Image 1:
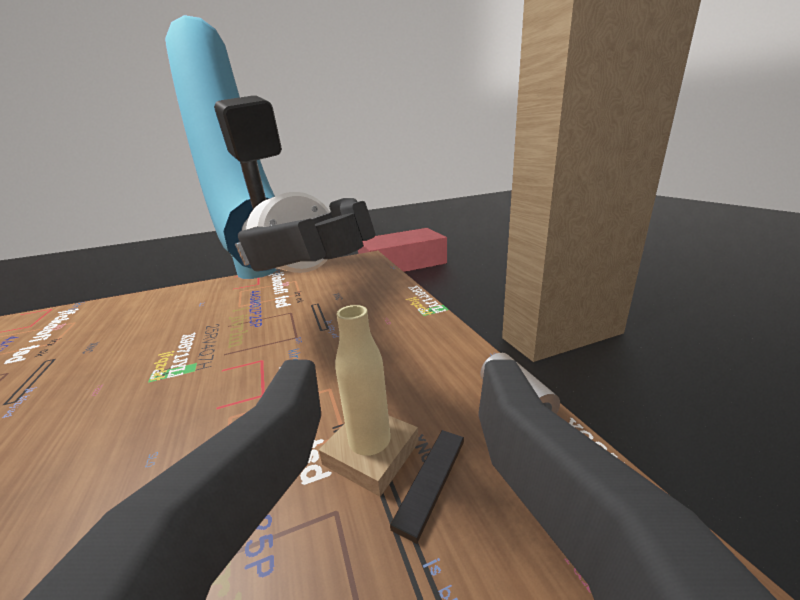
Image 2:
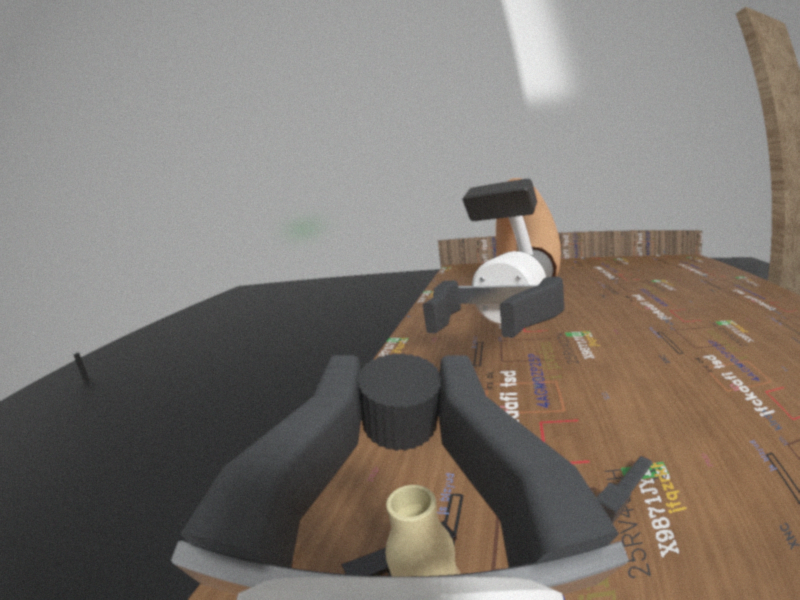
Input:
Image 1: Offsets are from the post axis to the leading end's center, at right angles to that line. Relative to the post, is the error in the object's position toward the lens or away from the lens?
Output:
Toward the lens
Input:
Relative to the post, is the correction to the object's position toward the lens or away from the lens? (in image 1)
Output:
Away from the lens
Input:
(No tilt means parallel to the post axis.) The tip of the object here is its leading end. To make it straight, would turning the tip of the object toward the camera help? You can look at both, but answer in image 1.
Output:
No
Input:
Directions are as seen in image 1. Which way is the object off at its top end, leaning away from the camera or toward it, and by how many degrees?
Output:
Away from the camera, 7°
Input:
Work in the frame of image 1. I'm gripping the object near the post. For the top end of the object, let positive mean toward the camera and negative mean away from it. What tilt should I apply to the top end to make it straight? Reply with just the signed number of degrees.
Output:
7
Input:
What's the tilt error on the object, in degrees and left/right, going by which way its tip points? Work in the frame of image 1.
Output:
11° right
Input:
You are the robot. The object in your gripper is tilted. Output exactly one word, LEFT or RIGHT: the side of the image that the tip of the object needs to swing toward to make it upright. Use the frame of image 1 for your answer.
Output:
LEFT
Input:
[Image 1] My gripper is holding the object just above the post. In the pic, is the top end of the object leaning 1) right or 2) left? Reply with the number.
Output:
2
